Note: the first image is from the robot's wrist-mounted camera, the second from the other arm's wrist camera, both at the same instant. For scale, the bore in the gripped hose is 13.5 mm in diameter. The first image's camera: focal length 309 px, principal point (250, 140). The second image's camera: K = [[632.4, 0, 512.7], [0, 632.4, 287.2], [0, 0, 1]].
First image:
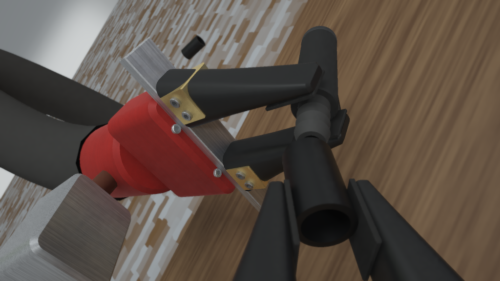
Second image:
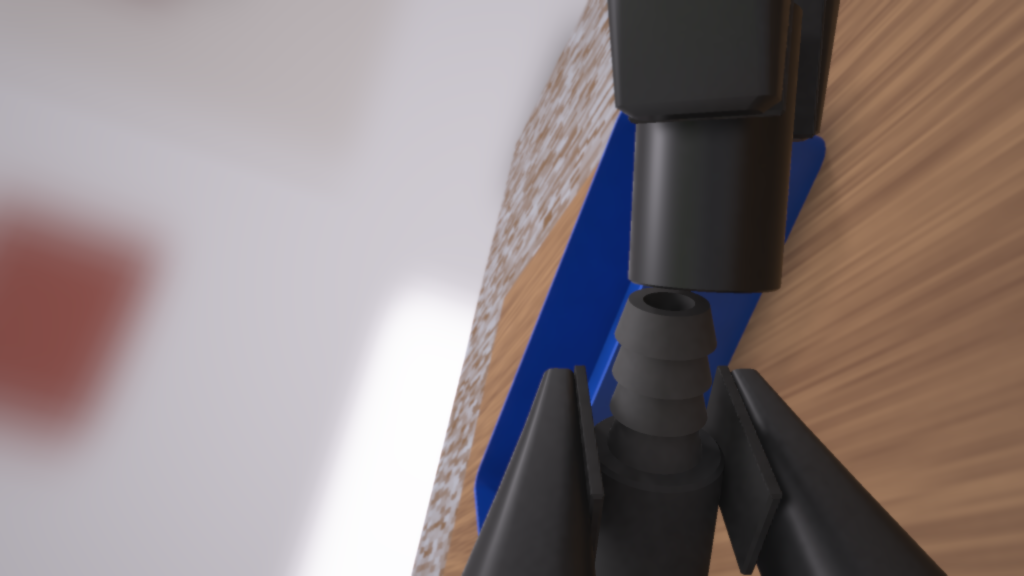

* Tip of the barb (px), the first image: (311, 142)
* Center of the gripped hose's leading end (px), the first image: (306, 157)
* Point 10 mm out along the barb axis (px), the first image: (309, 162)
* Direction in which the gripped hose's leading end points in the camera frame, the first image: [-0.01, -0.56, 0.83]
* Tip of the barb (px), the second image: (668, 301)
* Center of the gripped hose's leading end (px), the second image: (702, 284)
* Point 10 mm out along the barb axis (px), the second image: (676, 225)
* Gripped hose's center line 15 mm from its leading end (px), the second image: (710, 159)
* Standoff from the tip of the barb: 3.5 mm
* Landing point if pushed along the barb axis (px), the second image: (698, 310)
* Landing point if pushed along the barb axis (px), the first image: (307, 151)
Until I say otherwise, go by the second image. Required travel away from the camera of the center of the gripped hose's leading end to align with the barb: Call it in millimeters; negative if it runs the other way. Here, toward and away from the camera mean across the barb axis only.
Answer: 2.1
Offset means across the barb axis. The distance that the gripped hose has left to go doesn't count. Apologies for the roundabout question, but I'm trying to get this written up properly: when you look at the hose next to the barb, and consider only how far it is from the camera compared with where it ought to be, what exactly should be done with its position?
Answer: Move it farther from the camera
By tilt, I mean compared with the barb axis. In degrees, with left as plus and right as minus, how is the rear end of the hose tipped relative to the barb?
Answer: +3°
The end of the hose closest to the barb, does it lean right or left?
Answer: It leans right.
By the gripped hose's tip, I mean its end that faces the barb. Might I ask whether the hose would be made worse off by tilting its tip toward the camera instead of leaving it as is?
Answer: Yes
